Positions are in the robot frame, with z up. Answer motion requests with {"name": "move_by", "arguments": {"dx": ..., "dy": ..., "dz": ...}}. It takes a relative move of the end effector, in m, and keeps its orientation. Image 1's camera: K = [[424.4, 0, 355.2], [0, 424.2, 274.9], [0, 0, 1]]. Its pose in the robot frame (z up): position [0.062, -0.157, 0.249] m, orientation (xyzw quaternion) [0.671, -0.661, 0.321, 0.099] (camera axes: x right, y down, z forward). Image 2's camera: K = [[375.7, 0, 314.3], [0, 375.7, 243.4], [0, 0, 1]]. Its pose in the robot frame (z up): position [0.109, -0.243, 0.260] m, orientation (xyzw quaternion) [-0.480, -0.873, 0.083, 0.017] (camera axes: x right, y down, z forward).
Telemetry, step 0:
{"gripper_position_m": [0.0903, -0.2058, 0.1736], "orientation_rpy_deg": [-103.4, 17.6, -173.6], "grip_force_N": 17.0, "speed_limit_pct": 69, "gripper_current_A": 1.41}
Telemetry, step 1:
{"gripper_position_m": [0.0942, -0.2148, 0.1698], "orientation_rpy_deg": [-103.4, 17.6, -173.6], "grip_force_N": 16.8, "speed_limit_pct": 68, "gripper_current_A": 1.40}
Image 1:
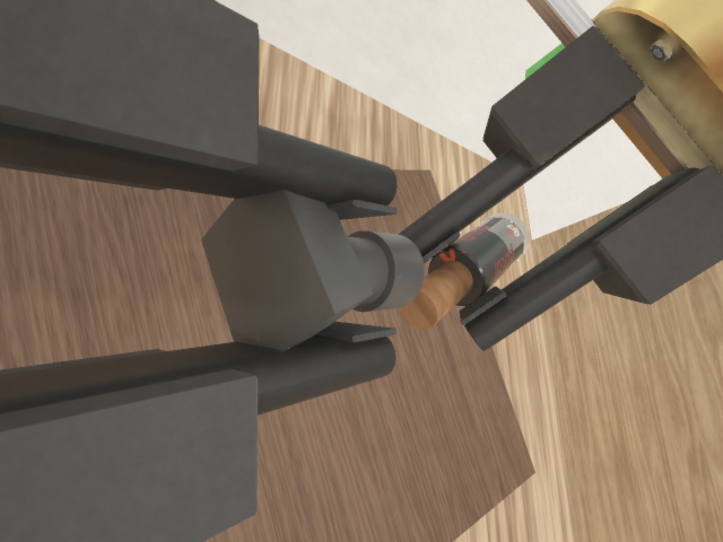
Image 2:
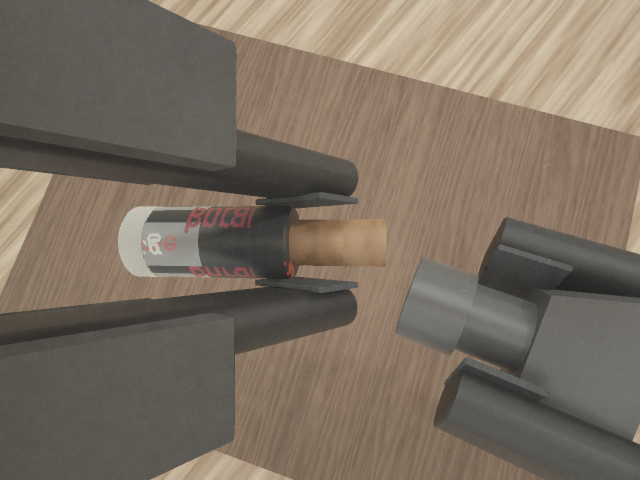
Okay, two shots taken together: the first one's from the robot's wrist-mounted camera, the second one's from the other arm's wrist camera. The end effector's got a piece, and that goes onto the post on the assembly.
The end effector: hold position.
{"name": "move_by", "arguments": {"dx": 0.0000, "dy": 0.0000, "dz": 0.0000}}
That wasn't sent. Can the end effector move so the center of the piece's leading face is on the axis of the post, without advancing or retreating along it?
{"name": "move_by", "arguments": {"dx": -0.0119, "dy": -0.0066, "dz": -0.0037}}
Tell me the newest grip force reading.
16.8 N
